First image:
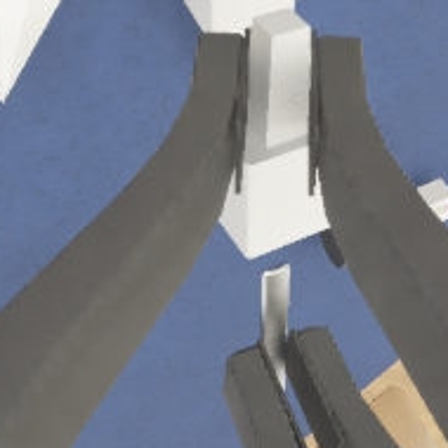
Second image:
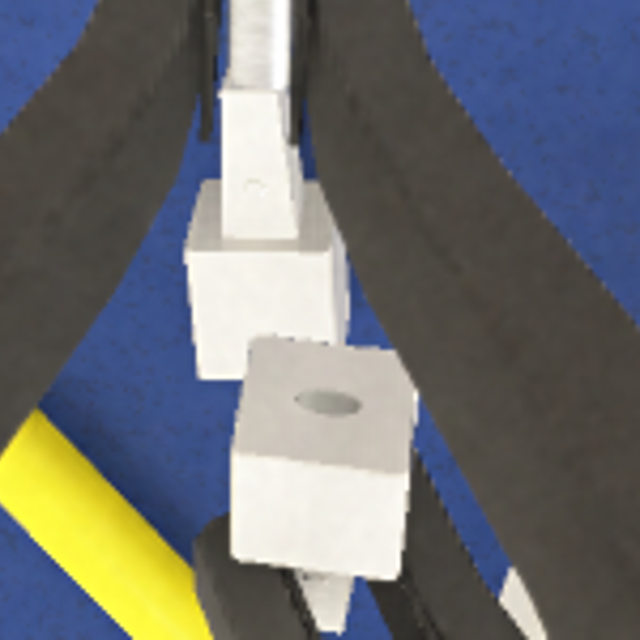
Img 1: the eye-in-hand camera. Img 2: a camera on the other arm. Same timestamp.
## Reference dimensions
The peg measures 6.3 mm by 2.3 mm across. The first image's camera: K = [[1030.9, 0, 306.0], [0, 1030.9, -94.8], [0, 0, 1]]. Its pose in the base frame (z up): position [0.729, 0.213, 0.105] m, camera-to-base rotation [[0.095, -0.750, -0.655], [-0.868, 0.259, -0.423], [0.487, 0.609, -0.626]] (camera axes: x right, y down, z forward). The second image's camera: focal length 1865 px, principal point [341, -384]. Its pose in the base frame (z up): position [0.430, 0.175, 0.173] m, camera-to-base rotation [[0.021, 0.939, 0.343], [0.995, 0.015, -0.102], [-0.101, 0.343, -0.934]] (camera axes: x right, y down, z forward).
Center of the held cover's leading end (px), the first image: [274, 216]
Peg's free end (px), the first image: [276, 267]
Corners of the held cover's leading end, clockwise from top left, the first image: [210, 209], [298, 177], [339, 224], [247, 261]
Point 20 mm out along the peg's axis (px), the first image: [278, 189]
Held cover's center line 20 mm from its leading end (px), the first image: [277, 123]
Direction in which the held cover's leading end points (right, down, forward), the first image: [-0.04, 0.90, 0.43]
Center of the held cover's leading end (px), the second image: [328, 402]
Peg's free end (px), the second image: [258, 83]
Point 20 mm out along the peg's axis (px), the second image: [256, 209]
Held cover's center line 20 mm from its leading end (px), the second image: [321, 507]
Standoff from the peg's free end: 29.5 mm
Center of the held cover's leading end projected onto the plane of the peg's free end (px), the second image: [338, 221]
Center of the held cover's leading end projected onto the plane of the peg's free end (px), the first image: [270, 339]
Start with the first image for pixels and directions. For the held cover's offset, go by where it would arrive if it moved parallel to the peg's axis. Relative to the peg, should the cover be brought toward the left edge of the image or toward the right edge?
It should be brought toward the right edge.
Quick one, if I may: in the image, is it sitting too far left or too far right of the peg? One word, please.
left
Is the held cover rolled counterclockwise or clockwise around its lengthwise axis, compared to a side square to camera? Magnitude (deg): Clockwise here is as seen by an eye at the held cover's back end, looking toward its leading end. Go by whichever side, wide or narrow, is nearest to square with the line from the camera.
Counterclockwise, 30.8°
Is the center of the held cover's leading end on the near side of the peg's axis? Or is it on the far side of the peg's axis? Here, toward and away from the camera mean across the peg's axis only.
Near side
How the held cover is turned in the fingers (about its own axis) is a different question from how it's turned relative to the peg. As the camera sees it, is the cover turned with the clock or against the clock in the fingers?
against
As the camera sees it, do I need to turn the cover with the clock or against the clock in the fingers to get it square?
with
